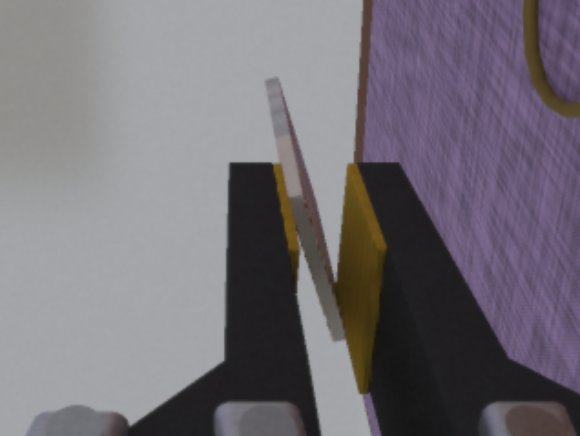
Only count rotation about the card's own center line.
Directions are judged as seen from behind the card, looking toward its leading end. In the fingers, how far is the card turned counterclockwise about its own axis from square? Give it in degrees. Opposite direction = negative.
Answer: +18

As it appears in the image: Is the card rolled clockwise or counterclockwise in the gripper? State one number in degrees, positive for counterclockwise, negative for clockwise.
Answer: +18
